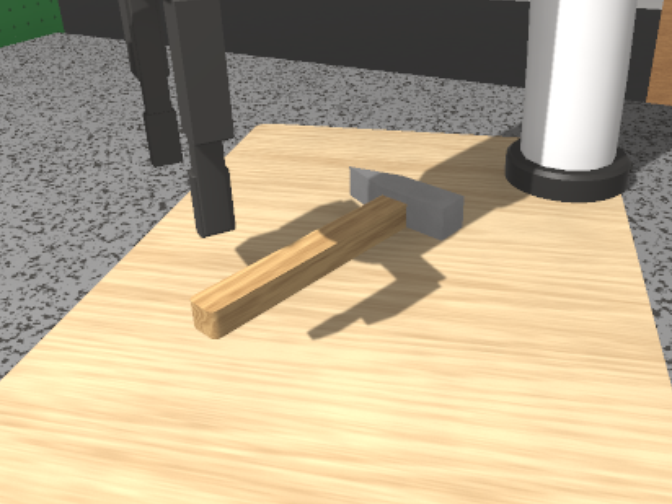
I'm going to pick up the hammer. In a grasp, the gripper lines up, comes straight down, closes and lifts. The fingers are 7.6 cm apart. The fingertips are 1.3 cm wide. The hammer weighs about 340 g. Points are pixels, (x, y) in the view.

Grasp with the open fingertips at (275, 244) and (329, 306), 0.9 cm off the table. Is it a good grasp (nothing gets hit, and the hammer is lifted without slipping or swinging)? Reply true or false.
false
